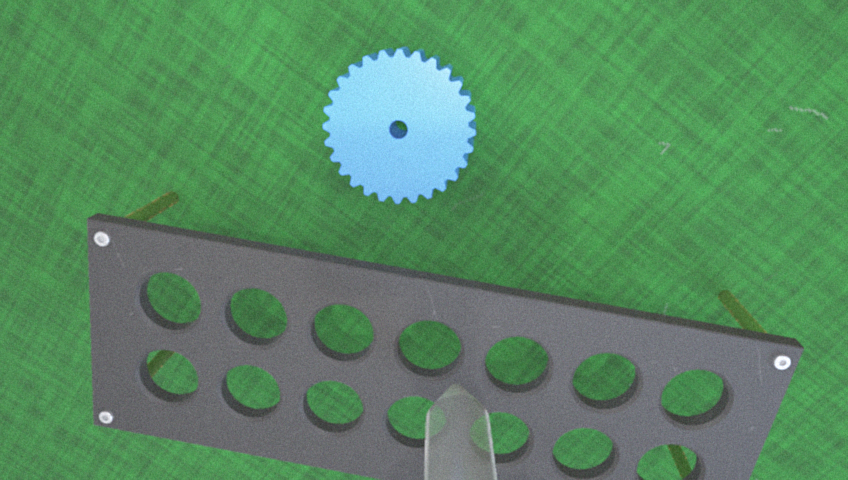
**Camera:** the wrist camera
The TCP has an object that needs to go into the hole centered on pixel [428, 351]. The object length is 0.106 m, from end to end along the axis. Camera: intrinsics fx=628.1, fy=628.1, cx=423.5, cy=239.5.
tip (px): (455, 390)
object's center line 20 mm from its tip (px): (457, 428)
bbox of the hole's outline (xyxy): [396, 322, 461, 378]
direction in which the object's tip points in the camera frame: [0.02, -0.33, 0.94]
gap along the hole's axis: 5.0 mm
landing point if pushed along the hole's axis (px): (456, 381)
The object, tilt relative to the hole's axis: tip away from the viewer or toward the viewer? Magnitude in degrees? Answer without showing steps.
0 degrees
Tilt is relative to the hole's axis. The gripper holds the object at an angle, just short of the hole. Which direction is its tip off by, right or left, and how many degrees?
Left, 4 degrees
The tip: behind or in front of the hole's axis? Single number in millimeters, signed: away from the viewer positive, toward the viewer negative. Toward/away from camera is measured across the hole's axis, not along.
10.0
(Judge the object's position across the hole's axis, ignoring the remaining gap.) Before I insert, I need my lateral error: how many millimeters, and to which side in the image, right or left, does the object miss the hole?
10.0 mm, right
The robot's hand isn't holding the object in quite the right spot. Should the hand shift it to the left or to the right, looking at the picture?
It should shift it to the left.
